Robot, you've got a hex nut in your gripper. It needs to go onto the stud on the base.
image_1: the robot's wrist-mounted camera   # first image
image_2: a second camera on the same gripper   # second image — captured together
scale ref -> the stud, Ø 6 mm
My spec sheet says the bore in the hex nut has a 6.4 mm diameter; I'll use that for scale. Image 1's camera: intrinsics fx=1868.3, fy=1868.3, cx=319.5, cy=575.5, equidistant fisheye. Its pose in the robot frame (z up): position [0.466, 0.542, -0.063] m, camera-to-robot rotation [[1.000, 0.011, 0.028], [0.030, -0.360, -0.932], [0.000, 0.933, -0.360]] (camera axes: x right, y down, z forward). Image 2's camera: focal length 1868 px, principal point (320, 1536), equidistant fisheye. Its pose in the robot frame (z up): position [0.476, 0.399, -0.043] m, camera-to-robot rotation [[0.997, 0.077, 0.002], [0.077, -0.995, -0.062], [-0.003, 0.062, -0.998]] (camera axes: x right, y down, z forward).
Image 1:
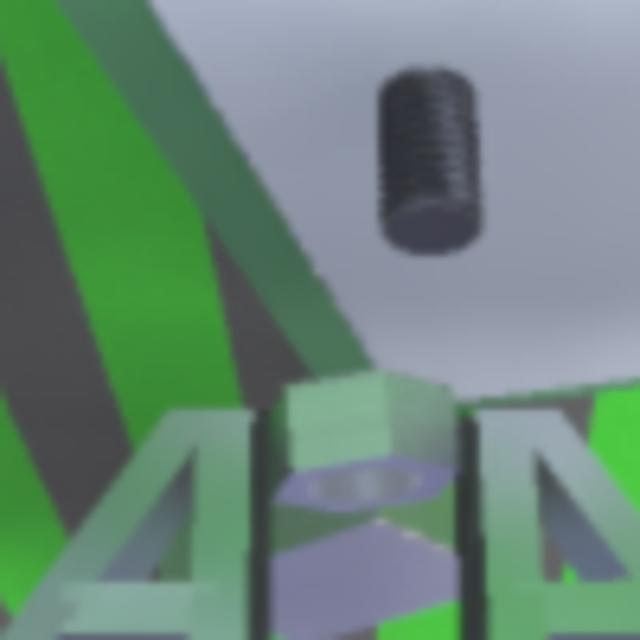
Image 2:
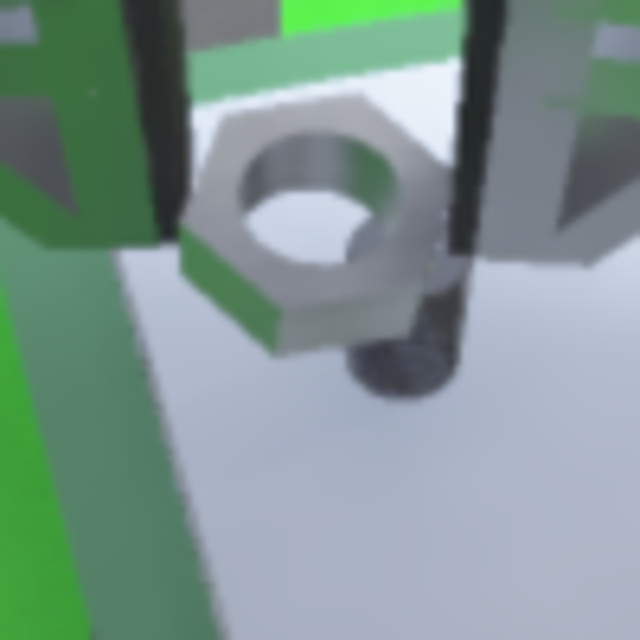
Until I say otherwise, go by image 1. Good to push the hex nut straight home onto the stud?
Not yet. Swing the hex nut's tail end 4° to the left and 8° nearer to the camera, pivoting on its leading end. Move the hex nut 4.4 mm to the right and 5.7 mm nearer to the camera. Then slide it straight on.
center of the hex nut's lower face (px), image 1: (357, 400)
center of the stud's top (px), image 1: (431, 231)
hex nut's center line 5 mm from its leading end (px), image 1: (365, 483)
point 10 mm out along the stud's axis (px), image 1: (436, 390)
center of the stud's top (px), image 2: (409, 251)
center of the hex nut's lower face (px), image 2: (312, 253)
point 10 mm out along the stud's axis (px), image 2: (418, 122)
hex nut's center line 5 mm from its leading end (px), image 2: (321, 197)
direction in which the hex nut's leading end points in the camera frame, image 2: [-0.07, -0.19, 0.98]
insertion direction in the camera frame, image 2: [0.00, -0.06, 1.00]
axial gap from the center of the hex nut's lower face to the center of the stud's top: 7.7 mm
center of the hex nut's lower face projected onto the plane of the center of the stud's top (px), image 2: (313, 347)
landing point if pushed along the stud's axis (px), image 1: (356, 283)
